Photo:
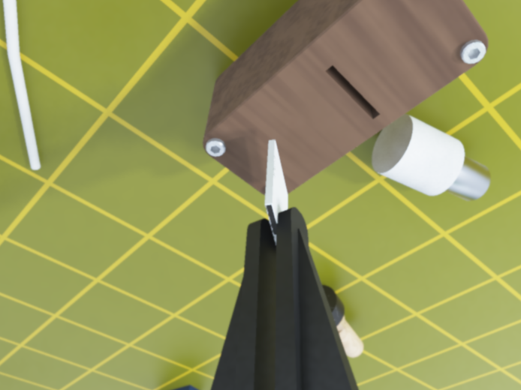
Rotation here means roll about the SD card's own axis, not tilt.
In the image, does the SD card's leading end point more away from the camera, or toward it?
away
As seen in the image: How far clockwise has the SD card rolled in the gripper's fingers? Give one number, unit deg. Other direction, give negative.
19
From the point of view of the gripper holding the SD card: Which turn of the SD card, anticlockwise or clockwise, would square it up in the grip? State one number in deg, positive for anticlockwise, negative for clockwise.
19
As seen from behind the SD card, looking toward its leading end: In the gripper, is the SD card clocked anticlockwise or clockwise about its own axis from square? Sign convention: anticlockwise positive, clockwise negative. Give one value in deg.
-19
